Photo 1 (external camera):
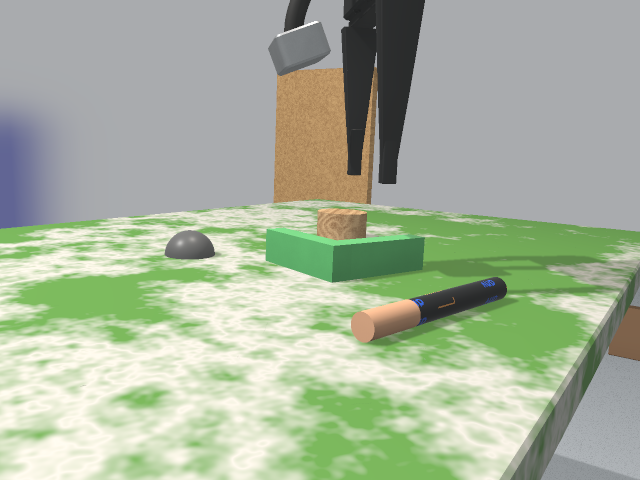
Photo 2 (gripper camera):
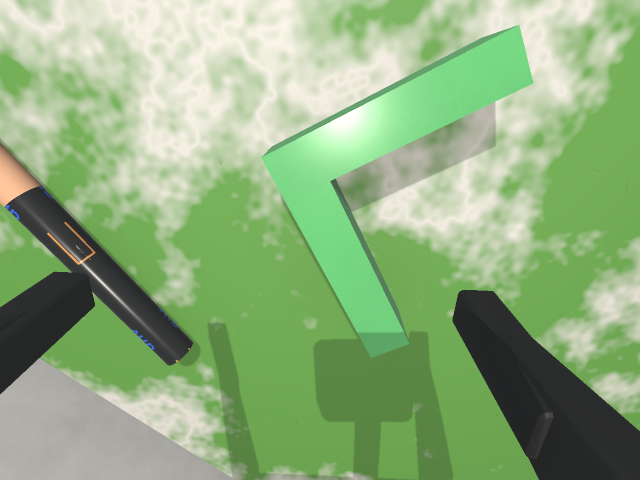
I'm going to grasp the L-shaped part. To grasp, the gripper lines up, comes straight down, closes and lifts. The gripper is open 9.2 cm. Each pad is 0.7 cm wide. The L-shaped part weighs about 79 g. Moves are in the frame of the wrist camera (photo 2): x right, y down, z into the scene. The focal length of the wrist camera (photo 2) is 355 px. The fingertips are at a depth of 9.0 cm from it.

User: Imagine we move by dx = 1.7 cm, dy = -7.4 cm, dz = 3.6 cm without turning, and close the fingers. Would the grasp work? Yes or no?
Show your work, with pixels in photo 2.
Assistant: Open fingertips: (207, 67) and (464, 78)
Their height above the table: 1.4 cm
Way in: a finger hits the L-shaped part at (509, 63).
Answer: No

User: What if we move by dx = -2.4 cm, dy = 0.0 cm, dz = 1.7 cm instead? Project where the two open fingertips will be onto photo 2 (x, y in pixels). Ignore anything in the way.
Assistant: (48, 282) and (353, 295)

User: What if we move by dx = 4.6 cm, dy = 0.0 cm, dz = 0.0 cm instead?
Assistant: (273, 290) and (634, 306)
